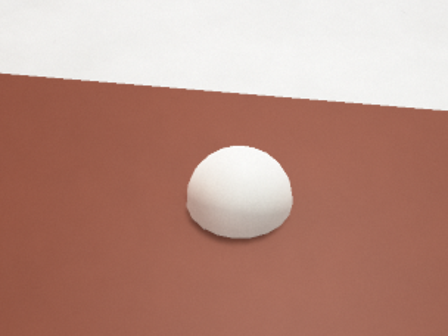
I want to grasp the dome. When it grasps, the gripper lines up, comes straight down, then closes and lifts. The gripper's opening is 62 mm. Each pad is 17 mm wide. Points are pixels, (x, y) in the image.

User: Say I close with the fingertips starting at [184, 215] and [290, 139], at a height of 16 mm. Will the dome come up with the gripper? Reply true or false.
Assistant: false
